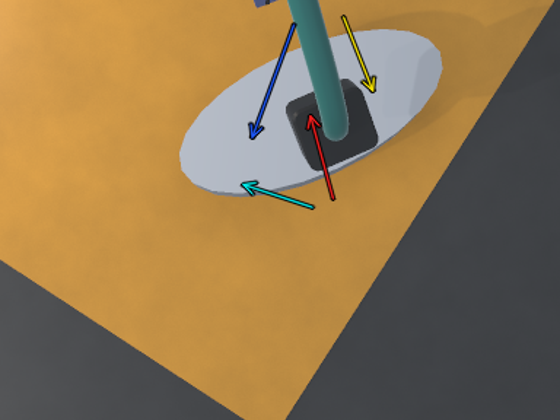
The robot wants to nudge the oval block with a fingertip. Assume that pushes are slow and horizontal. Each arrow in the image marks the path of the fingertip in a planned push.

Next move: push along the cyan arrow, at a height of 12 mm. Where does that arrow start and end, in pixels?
From [312, 207] to [243, 184]

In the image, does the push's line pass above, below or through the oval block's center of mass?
Below it

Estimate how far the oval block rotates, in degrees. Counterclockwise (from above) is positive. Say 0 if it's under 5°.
-10
